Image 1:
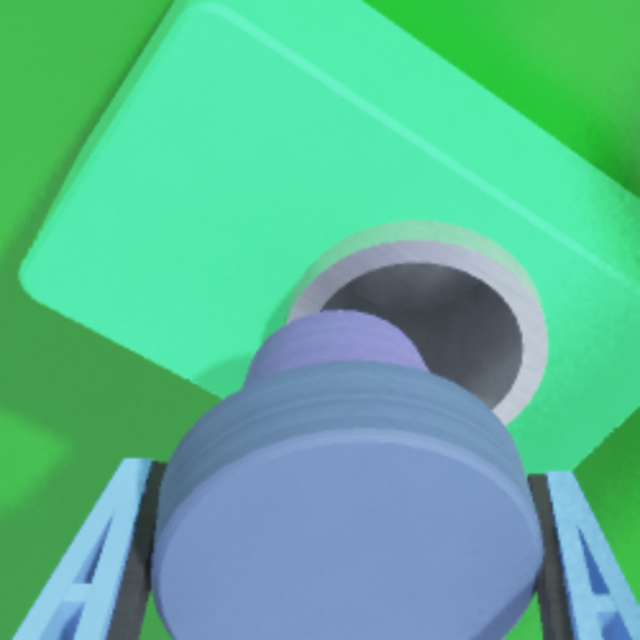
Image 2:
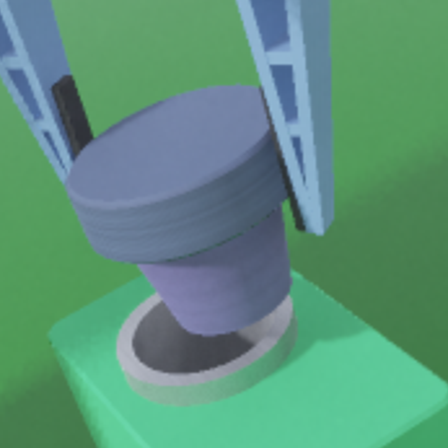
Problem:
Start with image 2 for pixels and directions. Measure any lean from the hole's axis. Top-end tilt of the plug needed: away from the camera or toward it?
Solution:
The top end needs tilting 3° toward the camera.
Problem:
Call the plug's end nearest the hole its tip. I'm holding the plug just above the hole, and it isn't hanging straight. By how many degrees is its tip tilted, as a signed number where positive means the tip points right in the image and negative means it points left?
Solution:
4°
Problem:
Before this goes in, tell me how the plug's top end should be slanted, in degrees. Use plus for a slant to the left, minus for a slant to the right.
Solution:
-4°
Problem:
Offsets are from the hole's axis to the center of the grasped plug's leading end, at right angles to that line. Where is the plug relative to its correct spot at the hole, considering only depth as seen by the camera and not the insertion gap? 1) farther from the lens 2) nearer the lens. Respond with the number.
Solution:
2
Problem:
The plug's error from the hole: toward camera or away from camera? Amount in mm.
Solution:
Toward camera, 8.2 mm.
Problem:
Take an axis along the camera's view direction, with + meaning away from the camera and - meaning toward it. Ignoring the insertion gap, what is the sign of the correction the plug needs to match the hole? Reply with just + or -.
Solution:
+
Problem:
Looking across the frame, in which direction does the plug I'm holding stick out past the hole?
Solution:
To the right.
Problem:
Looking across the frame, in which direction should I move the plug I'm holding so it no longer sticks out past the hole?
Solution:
To the left.
